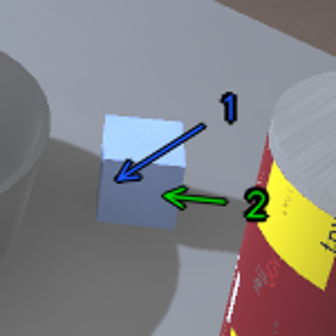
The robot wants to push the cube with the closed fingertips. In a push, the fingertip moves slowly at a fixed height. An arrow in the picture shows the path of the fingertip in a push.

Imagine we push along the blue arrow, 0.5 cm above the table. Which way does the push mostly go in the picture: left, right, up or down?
left

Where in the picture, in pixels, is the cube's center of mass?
(139, 171)

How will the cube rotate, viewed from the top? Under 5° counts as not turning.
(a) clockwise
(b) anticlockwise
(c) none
b
